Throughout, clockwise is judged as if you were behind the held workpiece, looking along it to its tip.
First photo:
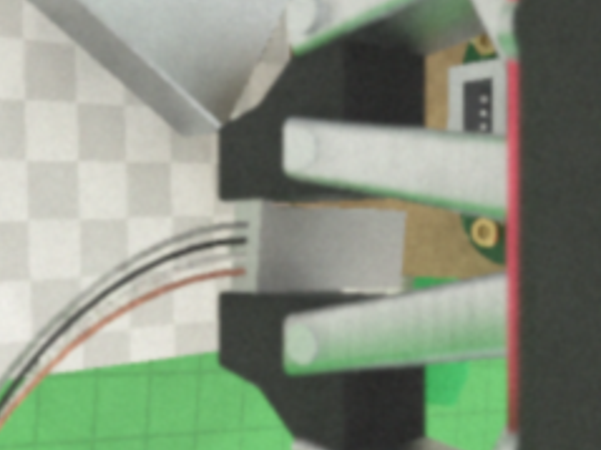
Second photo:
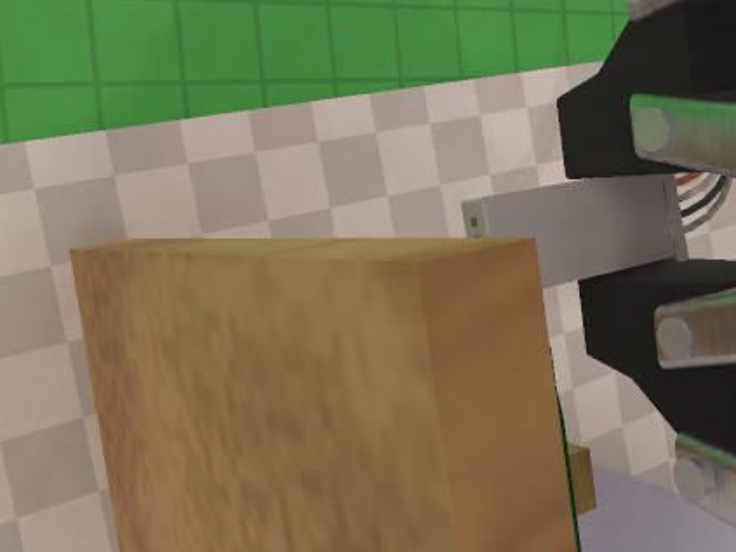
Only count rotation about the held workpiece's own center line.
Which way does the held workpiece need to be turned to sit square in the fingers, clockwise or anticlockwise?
anticlockwise
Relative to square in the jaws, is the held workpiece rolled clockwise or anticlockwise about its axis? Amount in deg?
5.1 deg clockwise
